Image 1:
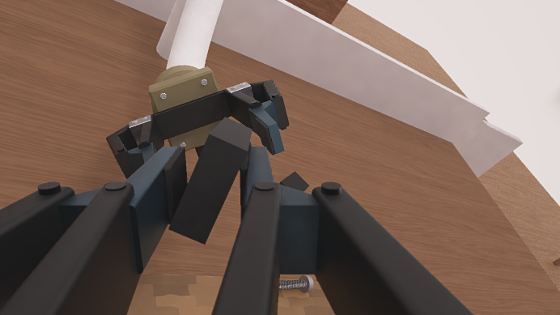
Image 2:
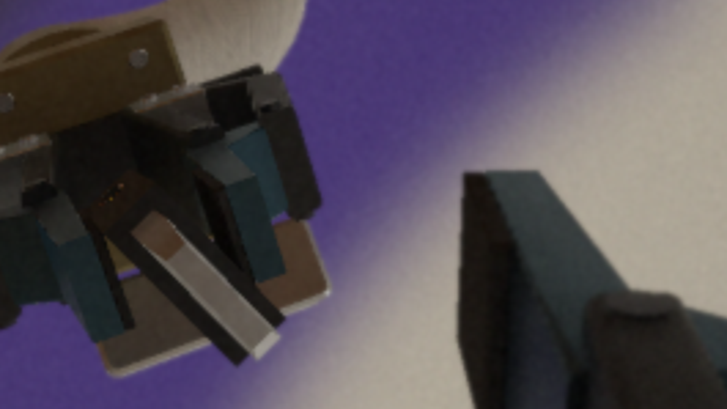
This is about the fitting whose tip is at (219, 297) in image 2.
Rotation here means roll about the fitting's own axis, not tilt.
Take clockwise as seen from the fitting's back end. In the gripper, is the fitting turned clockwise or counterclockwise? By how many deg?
Clockwise, 25°
